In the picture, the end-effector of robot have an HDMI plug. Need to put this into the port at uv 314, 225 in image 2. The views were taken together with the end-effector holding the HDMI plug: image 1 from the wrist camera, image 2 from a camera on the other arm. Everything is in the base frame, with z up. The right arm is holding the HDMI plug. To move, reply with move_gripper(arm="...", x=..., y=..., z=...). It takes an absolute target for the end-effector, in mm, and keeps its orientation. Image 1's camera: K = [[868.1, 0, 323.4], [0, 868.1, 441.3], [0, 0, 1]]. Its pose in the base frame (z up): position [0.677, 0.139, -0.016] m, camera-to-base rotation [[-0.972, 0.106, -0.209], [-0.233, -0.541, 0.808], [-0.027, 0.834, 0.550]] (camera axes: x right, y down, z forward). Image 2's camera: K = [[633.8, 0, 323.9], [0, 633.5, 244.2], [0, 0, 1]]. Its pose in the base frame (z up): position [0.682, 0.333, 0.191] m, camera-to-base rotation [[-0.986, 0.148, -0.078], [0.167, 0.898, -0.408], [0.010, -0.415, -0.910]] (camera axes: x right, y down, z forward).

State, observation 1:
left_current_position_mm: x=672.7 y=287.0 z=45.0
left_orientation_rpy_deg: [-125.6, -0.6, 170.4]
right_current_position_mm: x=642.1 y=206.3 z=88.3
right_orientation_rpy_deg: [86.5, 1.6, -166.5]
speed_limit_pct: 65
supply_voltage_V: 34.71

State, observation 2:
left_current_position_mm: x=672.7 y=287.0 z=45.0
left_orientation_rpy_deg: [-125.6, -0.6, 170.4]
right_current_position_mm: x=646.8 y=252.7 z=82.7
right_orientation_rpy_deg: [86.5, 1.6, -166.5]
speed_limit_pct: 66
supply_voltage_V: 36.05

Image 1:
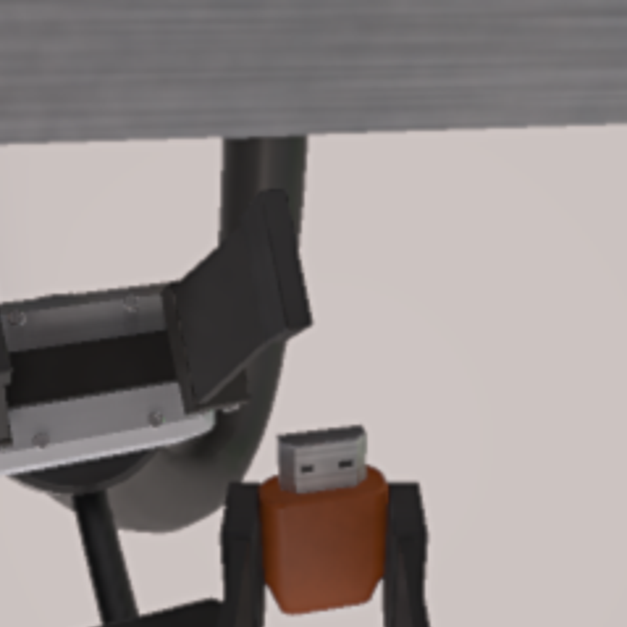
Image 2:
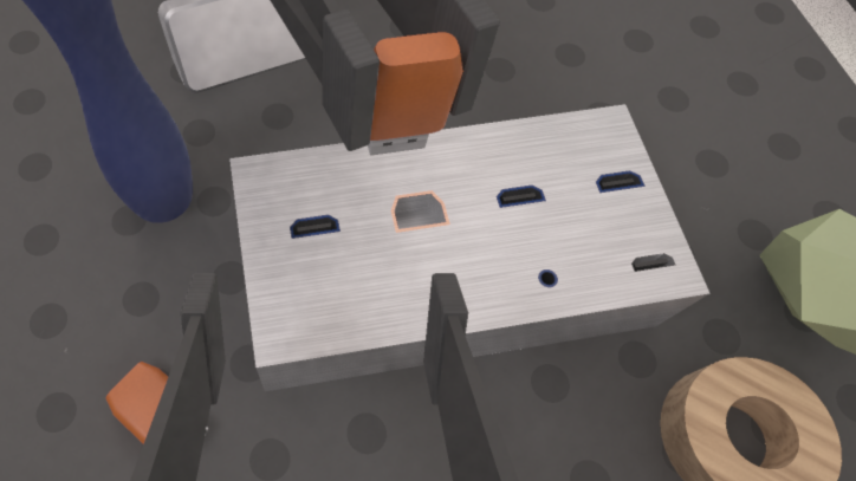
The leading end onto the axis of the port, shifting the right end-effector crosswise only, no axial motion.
move_gripper(arm="right", x=666.2, y=244.6, z=82.7)

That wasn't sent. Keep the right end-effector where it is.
move_gripper(arm="right", x=646.8, y=252.7, z=82.7)

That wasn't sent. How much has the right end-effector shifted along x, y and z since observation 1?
x=4.7 y=46.4 z=-5.6
